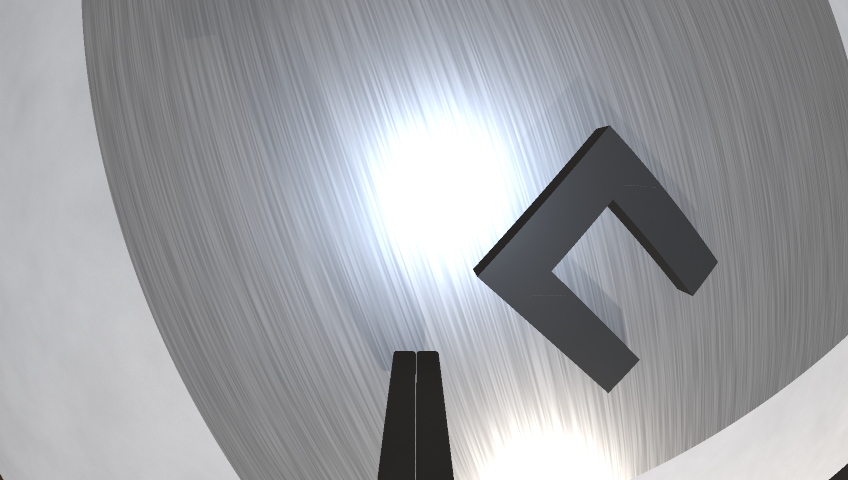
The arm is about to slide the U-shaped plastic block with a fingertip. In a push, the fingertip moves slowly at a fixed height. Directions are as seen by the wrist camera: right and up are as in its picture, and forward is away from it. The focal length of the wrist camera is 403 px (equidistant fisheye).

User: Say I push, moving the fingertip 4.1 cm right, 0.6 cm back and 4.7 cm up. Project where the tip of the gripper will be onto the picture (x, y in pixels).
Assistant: (532, 250)

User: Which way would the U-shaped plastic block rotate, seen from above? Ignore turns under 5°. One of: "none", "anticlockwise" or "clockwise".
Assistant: clockwise

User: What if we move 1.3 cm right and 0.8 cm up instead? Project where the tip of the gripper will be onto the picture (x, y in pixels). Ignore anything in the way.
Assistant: (450, 356)
